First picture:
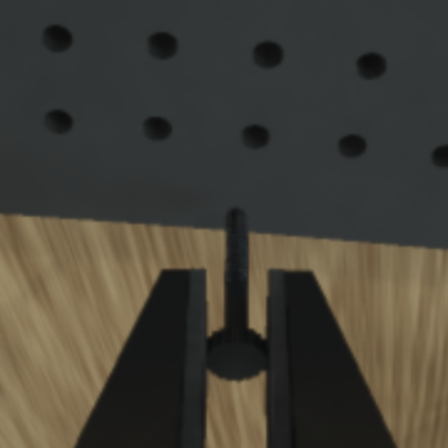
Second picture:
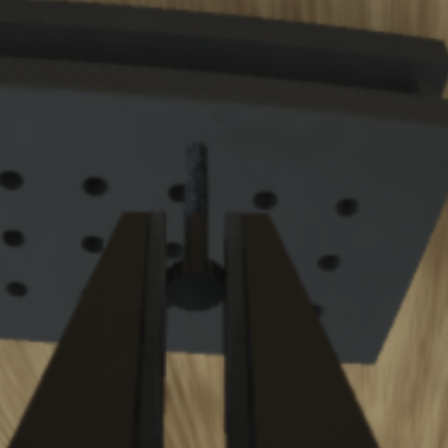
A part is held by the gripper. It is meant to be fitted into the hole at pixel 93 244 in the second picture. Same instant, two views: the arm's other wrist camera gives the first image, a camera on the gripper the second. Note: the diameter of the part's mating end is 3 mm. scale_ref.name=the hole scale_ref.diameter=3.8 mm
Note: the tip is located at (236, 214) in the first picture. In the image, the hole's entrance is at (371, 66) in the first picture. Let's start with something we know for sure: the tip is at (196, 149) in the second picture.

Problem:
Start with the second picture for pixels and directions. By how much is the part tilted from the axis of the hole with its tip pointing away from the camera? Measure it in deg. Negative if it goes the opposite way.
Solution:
0
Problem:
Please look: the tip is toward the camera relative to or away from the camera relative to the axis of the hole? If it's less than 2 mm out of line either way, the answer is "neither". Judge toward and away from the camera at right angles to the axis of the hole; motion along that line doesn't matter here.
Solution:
toward
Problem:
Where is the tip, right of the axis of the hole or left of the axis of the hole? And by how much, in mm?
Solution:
13.8 mm right
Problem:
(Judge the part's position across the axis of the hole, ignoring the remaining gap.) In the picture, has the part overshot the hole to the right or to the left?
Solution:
It has overshot to the right.
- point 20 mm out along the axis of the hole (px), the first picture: (391, 174)
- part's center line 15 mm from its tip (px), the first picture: (236, 299)
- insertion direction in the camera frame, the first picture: [0.01, -0.75, 0.66]
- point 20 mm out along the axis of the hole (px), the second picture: (81, 349)
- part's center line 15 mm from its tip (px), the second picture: (196, 231)
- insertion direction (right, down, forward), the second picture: [0.02, -0.74, 0.67]
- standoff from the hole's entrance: 2.8 mm
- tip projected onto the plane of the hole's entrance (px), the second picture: (196, 136)
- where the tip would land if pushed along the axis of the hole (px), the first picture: (236, 200)
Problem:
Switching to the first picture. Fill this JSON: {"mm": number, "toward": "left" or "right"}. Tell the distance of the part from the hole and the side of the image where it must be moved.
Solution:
{"mm": 18.1, "toward": "right"}
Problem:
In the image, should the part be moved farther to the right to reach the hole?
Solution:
Yes
